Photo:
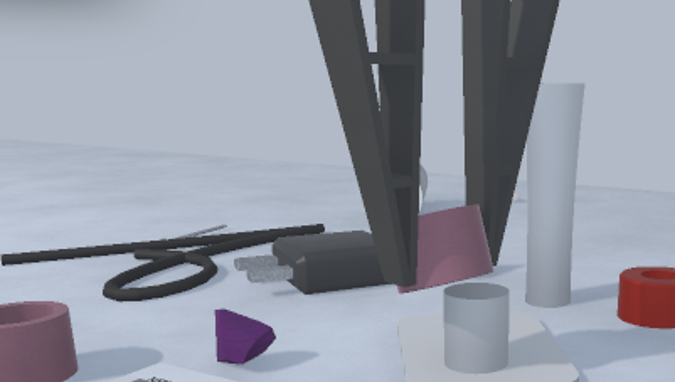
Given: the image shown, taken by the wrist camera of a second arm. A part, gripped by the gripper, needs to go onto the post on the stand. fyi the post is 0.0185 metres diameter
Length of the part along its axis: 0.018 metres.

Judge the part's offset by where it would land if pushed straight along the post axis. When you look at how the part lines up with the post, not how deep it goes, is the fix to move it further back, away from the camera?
Yes
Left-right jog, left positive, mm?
-8.2 mm
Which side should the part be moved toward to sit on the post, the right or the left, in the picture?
right
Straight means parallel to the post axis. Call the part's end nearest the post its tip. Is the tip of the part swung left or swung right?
It's swung right.
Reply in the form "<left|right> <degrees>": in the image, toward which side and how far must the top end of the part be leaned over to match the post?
right 13
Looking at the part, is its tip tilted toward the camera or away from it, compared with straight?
toward
